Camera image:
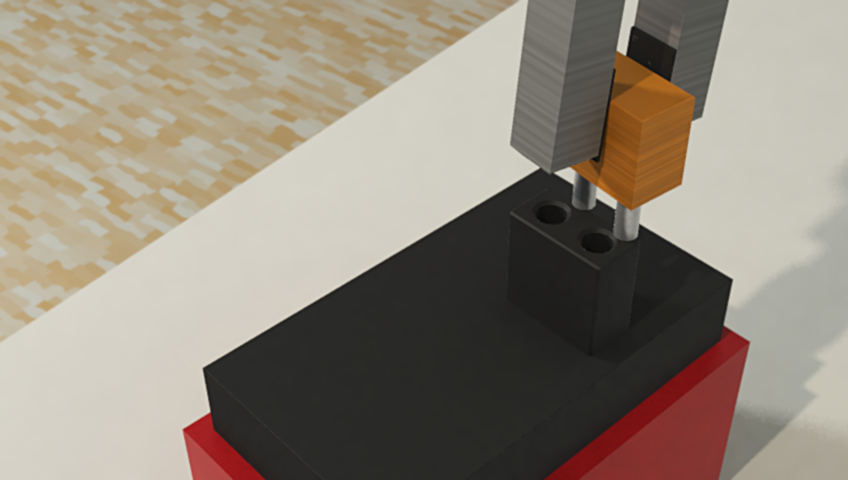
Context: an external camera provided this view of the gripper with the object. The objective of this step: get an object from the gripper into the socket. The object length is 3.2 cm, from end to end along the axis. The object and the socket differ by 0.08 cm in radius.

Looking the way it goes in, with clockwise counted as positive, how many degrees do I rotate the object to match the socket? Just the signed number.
-6

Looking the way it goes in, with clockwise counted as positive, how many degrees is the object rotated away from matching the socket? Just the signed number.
+6

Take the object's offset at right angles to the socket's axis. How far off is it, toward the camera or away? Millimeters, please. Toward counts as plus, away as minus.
-3.3 mm

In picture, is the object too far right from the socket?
Yes

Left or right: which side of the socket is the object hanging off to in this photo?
right

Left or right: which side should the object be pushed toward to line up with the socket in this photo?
left
